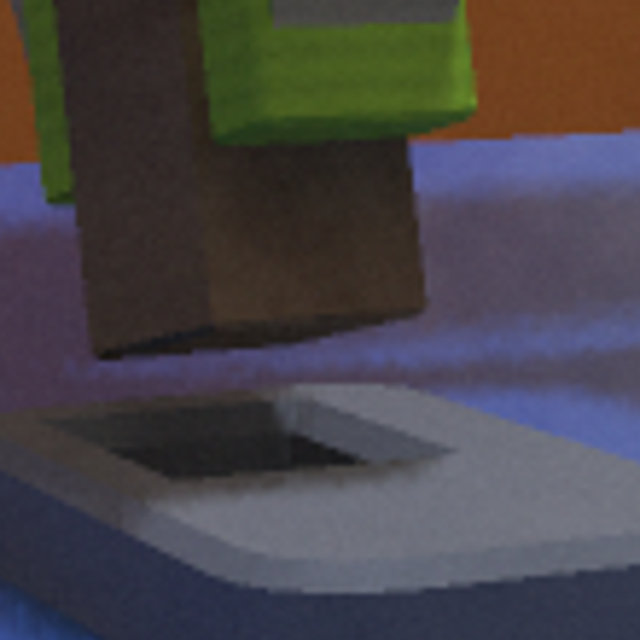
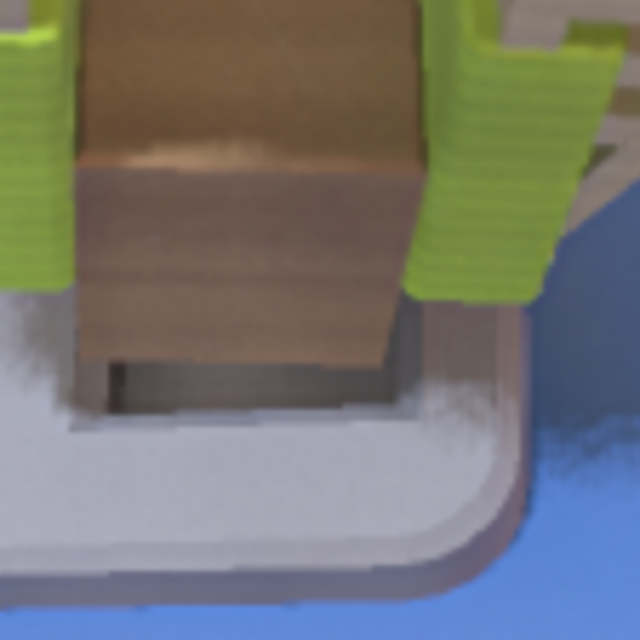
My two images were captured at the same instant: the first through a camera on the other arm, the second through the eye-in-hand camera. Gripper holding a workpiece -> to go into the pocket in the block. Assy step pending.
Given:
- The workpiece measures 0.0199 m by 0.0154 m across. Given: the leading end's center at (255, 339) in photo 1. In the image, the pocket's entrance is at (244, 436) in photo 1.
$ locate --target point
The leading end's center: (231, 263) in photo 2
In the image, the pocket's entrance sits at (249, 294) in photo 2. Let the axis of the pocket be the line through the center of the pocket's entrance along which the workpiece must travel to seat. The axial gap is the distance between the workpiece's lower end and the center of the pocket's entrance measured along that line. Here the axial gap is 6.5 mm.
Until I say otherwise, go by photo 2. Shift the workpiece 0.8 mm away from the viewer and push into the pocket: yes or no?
No. Swing the workpiece's top 12° to the left and 5° away from the viewer, pivoting on its leading end. Turn it 2° clockwise, as seen from its top. Then make that move, and slide it straight in.

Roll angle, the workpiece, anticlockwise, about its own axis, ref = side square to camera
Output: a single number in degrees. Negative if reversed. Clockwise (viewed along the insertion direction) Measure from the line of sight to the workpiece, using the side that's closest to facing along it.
4
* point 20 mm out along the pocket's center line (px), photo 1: (240, 135)
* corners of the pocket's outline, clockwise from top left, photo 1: (76, 422), (291, 403), (422, 451), (192, 473)
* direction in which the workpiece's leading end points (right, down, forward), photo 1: [0.11, 0.99, -0.07]
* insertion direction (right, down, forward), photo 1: [0.01, 0.99, 0.14]
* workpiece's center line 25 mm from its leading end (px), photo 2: (250, 59)
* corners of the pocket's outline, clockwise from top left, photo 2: (114, 203), (396, 188), (392, 394), (99, 404)
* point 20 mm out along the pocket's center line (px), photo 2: (191, 148)
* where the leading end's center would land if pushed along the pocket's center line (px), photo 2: (248, 306)
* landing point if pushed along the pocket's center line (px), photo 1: (257, 435)
